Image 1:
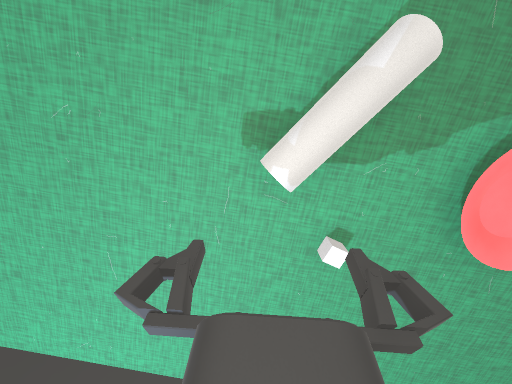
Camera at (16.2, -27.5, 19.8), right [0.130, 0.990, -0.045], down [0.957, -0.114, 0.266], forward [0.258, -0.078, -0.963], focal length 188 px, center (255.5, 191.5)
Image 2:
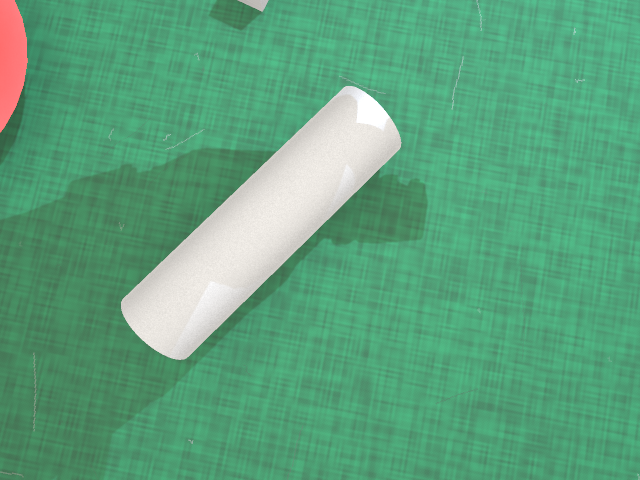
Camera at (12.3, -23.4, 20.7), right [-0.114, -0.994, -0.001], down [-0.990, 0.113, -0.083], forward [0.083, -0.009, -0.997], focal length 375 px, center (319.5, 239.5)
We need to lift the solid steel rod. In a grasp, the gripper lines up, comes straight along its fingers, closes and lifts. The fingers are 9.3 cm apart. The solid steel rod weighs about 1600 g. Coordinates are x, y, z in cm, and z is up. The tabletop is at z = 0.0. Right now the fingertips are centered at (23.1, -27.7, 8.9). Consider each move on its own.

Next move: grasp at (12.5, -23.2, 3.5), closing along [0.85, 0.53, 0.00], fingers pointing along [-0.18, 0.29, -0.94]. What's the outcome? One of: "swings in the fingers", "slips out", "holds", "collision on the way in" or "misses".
collision on the way in

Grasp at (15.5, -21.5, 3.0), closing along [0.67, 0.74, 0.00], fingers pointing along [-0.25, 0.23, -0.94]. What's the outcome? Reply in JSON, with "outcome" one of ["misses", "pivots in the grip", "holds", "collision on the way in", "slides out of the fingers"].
{"outcome": "slides out of the fingers"}

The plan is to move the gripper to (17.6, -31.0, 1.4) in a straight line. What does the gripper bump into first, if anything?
The solid steel rod

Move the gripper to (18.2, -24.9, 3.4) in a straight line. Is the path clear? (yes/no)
yes

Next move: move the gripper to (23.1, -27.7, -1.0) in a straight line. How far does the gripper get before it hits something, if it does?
About 8.8 cm
